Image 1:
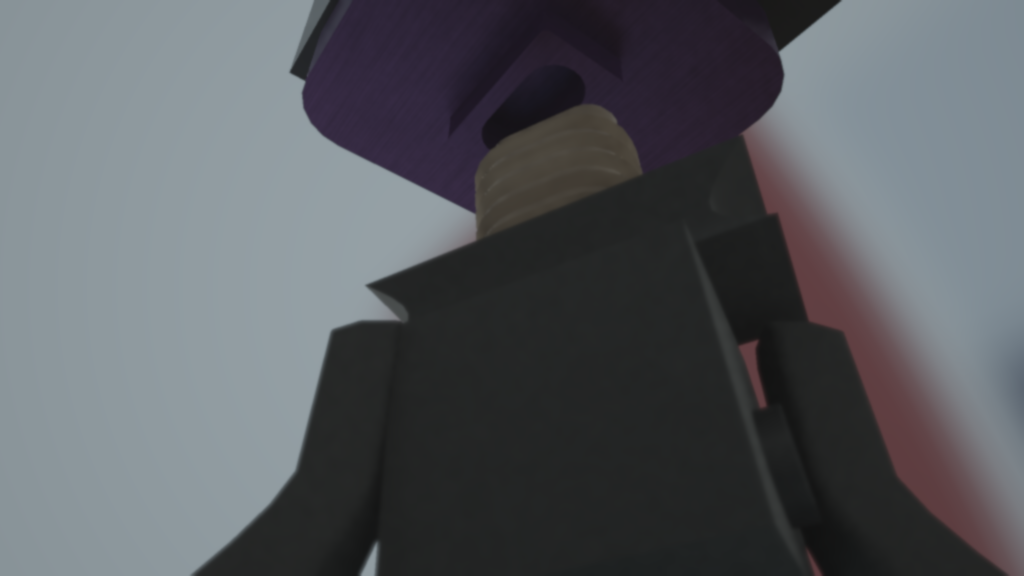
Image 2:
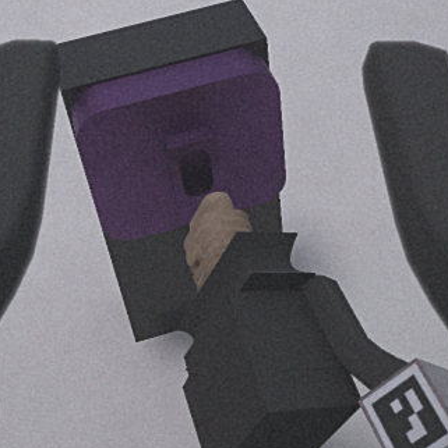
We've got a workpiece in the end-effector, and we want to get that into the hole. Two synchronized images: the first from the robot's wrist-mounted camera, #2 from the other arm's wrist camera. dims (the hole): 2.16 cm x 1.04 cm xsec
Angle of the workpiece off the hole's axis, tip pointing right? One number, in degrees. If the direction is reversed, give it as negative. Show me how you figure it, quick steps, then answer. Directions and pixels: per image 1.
Tip at [552, 143]
50 mm back along its center line: [592, 442]
If it were straight, that would be at [557, 461]
The difference has a component of 33.6 px right
At about 9.57 px/mm, that's 33.6 / 9.57 = 3.5 mm
Its rear end leans asin(3.5 / 50) = 4° that way, so its tip points left
=> -4
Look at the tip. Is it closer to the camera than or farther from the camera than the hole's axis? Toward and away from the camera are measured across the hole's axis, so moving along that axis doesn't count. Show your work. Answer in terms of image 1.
Image 1: tip at [552, 143], hole at [531, 114]
Image 2: tip at [208, 211], hole at [196, 173]
Let g be the gap along the axis, d the offset away from image 1's camera, and s the offset to the right in image 1
s ≈ 3.2 mm
In image 1 it looks 4.2 mm out along the axis: 0.64 g + 0.77 d - 0.02 s = 4.2
In image 2 it looks 12.2 mm out along the axis: 0.73 g - 0.58 d + 0.35 s = 12.2
Solving: g = 11.8 mm, d = -4.3 mm
=> closer
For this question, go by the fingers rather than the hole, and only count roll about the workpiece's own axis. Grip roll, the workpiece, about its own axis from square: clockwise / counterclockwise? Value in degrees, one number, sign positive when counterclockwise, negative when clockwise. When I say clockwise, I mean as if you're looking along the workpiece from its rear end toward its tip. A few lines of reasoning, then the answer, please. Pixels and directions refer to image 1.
Across its tip, its midline runs from [496, 167] to [611, 118]
Square in the fingers, that would run from [489, 146] to [615, 140]
So it's rolled about 25° counterclockwise
=> 25
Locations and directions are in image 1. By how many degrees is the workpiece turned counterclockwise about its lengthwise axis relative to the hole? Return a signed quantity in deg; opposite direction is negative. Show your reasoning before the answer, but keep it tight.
Across its tip, its midline runs from [496, 167] to [611, 118]
Matched to the hole, that would run from [514, 184] to [593, 98]
So it's rolled about 27° clockwise
=> -27
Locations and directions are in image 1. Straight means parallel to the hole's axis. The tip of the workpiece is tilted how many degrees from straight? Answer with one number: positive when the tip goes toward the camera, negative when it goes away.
-5°
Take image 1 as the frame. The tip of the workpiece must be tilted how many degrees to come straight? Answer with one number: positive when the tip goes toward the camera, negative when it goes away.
+5°
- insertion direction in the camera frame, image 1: [0.02, -0.81, 0.59]
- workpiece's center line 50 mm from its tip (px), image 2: [263, 369]
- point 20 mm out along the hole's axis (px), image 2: [213, 220]
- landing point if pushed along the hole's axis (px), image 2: [199, 184]
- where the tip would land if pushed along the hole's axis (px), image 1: [551, 93]
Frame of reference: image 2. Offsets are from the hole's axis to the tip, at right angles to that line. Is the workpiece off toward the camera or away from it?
away
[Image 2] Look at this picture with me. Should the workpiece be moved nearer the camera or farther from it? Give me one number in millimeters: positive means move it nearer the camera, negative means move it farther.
+5.3 mm
